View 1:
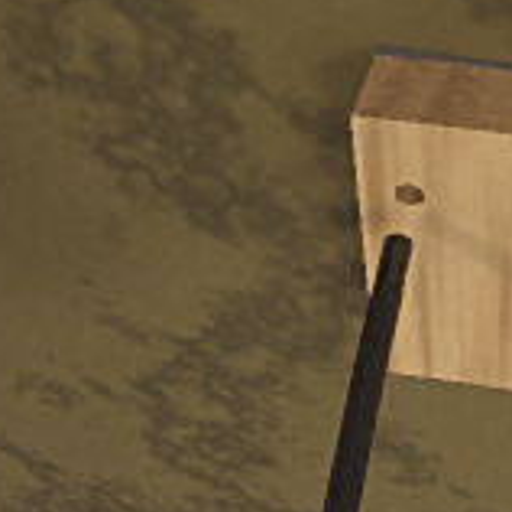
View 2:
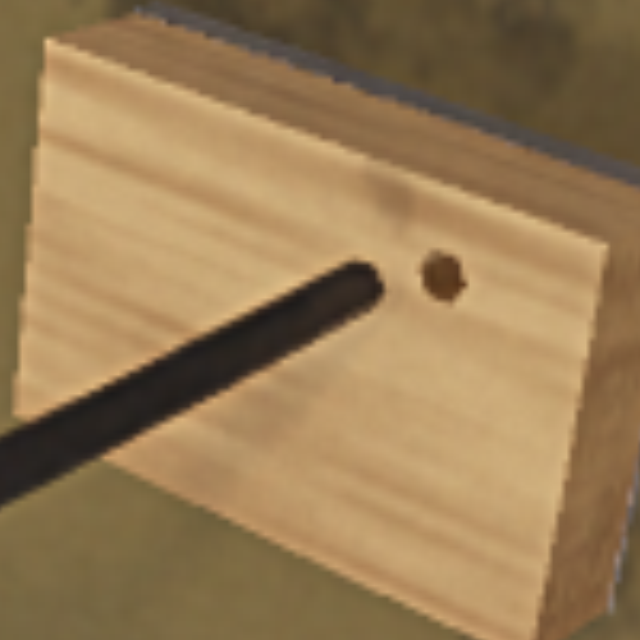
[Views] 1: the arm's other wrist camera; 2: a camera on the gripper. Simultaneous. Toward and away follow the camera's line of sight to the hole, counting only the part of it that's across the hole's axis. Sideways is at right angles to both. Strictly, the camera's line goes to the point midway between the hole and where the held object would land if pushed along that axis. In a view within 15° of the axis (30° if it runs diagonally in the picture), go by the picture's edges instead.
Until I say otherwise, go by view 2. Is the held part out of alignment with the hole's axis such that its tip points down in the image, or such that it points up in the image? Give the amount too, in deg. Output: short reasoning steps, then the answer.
Tip at x=366, y=283
30 mm back along its center line: x=142, y=399
If it were straight, that would be at x=143, y=379
The difference has a component of 18.5 px down in the image
At about 12.68 px/mm, that's 18.5 / 12.68 = 1.5 mm
Its back end leans asin(1.5 / 30) = 3° that way, so its tip points up in the image
=> 3° up
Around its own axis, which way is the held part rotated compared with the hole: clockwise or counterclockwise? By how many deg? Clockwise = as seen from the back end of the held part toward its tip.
Hard to tell from this view: somewhere between 23° clockwise and 5° counterclockwise. A closer look or another angle would help.
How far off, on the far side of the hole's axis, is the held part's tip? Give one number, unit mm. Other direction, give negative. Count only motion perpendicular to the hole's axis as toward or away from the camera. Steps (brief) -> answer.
View 2: tip at x=366, y=283, hole at x=442, y=276
View 1: tip at x=399, y=241, hole at x=409, y=194
Let g be the gap along the axis, d the offset away from view 2's camera, and s the offset downward in view 2
s ≈ -2.2 mm
In view 2 it looks 6.3 mm out along the axis: 0.61 g + 0.79 d + 0.01 s = 6.3
In view 1 it looks 0.8 mm across the axis (right is positive): 0.8 d + 0.6 s = 0.8
Solving: g = 6.9 mm, d = 2.6 mm
=> 2.6
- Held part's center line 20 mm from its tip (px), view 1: x=376, y=342
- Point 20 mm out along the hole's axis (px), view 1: x=378, y=291
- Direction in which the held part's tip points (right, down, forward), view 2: [0.69, -0.24, 0.68]
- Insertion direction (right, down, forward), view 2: [0.69, -0.19, 0.70]
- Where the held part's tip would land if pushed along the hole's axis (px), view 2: x=411, y=263
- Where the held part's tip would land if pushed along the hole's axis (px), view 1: x=409, y=209
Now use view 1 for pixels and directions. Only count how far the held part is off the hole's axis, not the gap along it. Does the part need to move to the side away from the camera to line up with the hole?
No
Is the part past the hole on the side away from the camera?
Yes
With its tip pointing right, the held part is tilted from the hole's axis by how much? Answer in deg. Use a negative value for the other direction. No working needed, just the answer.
-3
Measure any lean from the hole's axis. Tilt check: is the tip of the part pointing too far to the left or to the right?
left
